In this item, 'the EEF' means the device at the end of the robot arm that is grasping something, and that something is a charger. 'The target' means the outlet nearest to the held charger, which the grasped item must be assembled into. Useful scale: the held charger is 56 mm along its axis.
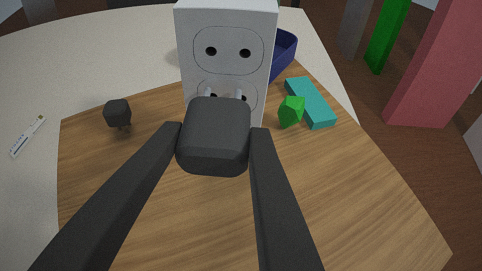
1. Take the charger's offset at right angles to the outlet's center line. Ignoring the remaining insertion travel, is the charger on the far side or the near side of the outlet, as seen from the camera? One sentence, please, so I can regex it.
It is on the near side.
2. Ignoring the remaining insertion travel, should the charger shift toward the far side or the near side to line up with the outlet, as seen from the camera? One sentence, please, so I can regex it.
It should shift toward the far side.
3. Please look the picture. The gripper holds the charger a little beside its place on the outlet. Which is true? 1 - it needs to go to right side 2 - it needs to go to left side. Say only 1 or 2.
1
